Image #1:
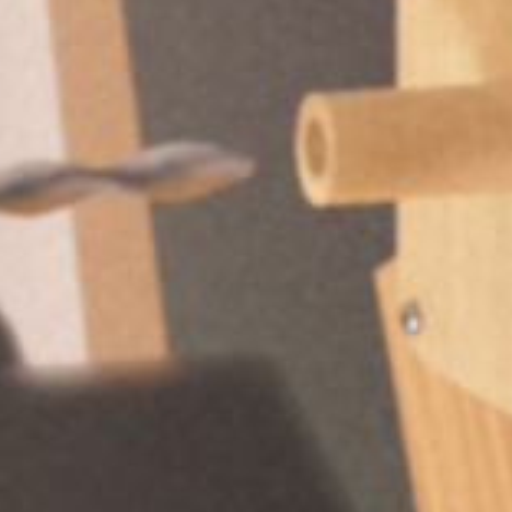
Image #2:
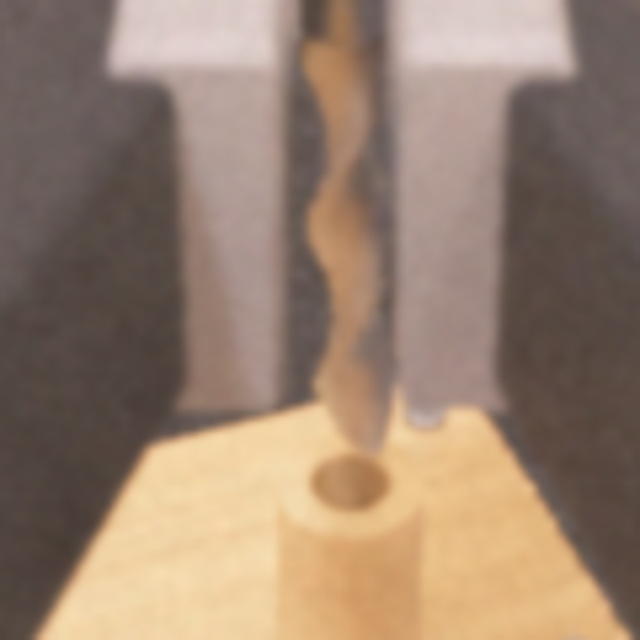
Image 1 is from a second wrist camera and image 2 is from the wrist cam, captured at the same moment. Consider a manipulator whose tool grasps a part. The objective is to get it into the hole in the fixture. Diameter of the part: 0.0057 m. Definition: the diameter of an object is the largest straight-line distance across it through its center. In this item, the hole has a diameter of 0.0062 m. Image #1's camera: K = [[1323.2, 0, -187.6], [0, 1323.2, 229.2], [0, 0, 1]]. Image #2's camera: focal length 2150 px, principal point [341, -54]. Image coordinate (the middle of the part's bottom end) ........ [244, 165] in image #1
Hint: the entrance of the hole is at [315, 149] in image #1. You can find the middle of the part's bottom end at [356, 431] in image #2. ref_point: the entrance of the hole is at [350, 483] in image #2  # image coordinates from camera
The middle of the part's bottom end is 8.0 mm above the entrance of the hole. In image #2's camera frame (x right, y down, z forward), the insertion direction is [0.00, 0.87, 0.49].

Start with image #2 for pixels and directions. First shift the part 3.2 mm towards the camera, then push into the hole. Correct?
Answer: No. That move goes the wrong way. Swing the part's back end 2 degrees away from the camera, pivoting on its leading end. Shift the part 3.2 mm away from the camera. Then guide it straight in.
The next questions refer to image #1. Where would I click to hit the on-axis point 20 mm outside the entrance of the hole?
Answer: [115, 162]
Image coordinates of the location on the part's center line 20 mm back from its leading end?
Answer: [42, 187]
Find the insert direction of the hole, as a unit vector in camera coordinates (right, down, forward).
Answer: [1.00, -0.07, -0.04]
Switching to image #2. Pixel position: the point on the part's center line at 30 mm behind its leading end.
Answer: [346, 88]
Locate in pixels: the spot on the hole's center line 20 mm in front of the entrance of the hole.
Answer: [350, 269]
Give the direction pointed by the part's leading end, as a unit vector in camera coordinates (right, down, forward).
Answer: [0.03, 0.85, 0.53]
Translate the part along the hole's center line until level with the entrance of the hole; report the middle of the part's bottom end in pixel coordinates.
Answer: [356, 514]
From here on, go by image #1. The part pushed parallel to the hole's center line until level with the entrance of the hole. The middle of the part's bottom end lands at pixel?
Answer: [326, 159]
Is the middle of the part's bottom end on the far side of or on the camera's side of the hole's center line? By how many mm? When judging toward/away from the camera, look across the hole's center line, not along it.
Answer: Camera's side, 3.1 mm
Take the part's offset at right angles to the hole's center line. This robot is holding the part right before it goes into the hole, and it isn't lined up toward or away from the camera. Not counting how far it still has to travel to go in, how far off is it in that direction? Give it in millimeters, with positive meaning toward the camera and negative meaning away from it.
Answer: +3.1 mm
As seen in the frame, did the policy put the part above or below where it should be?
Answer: Below
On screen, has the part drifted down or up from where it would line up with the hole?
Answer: Down
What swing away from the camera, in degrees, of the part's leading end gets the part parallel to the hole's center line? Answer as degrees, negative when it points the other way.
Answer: -1
